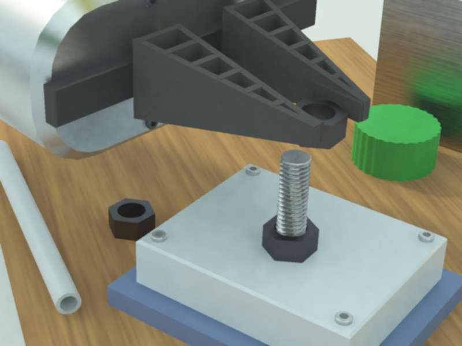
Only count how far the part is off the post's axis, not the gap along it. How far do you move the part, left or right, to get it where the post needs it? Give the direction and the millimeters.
5.7 mm left
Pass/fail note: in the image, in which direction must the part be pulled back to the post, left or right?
Left
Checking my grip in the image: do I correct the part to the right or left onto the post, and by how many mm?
Left, 5.7 mm
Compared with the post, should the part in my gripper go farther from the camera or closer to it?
It should go closer to the camera.
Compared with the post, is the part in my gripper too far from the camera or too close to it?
It's too far from the camera.
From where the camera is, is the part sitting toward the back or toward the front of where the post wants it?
back
